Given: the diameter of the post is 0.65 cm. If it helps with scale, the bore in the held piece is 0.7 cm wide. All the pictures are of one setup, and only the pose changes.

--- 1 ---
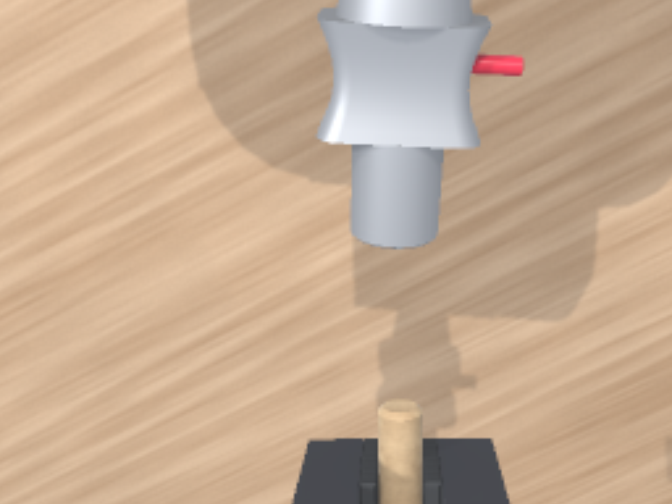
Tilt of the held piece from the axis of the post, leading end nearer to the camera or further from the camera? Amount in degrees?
further, 8°
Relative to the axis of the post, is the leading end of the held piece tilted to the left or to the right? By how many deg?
left, 3°
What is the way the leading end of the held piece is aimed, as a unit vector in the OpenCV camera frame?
[-0.04, 0.87, 0.49]

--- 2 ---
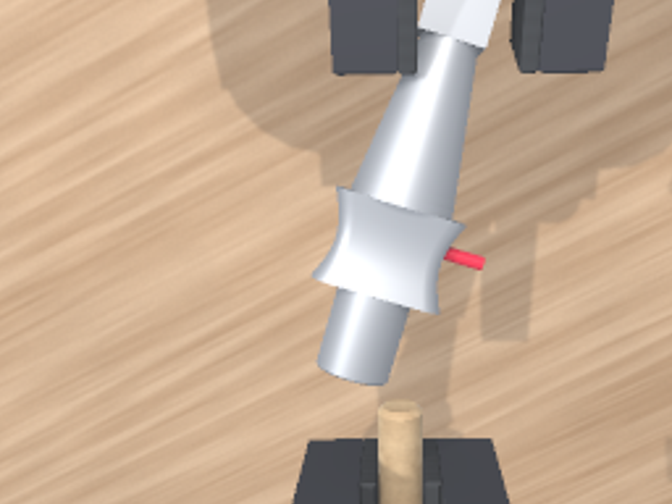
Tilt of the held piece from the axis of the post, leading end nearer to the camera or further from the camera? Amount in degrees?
nearer, 10°
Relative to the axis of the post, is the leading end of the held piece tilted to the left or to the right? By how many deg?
left, 17°
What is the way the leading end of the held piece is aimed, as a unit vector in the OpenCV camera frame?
[-0.28, 0.94, 0.19]

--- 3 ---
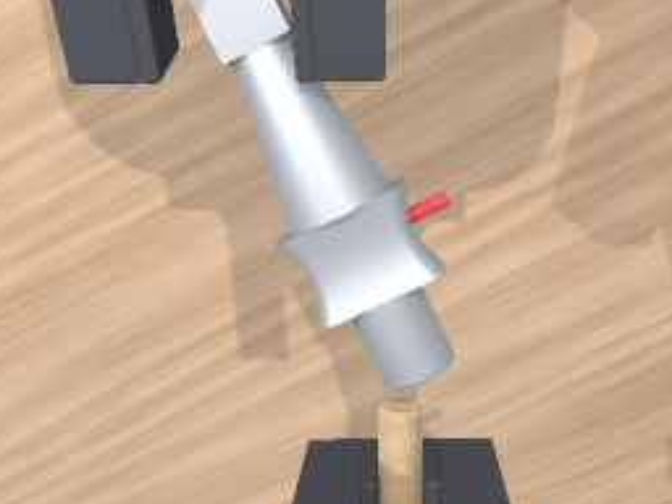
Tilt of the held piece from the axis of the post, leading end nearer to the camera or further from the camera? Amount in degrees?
nearer, 4°
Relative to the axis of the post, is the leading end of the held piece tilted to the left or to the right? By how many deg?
right, 25°
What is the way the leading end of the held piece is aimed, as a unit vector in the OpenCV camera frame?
[0.43, 0.86, 0.27]

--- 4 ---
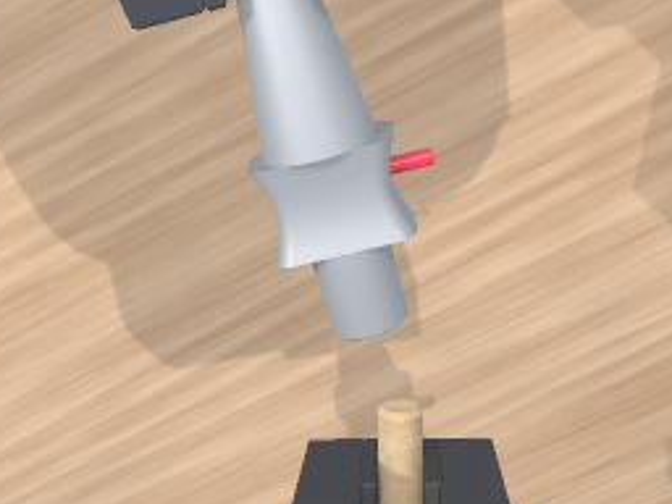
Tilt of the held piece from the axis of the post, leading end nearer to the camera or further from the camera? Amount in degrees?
further, 7°
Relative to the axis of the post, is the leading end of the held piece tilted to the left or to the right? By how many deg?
right, 13°
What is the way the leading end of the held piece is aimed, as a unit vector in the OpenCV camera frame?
[0.24, 0.85, 0.47]

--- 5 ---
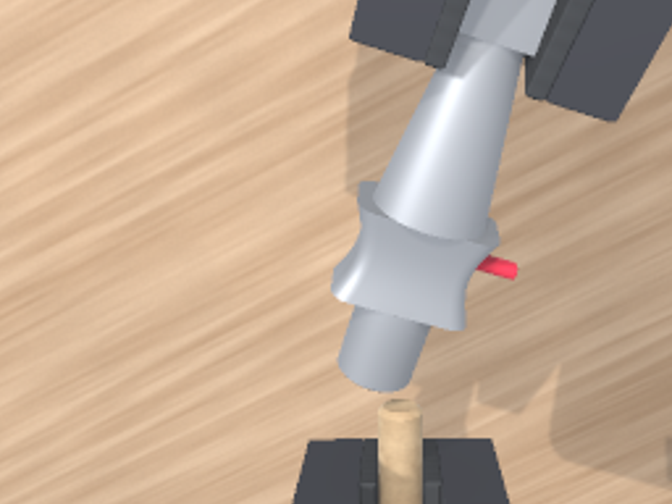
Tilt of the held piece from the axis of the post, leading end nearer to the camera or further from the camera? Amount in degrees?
further, 11°
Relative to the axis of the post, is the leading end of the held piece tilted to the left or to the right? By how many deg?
left, 17°
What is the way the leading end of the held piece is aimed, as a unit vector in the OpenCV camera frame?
[-0.29, 0.80, 0.52]
